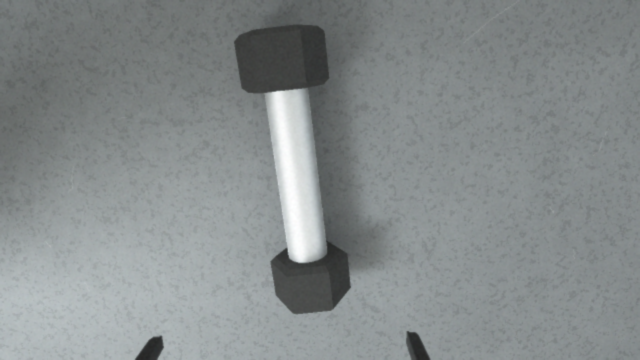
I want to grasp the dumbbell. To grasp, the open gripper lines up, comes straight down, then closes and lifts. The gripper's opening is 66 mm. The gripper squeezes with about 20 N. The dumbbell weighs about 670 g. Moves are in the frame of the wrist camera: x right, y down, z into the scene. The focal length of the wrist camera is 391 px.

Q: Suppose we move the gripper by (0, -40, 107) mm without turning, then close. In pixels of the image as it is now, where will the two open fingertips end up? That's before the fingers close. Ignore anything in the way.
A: (241, 186) and (362, 184)

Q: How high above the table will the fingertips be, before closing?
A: 37 mm

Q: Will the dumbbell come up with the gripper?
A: No.
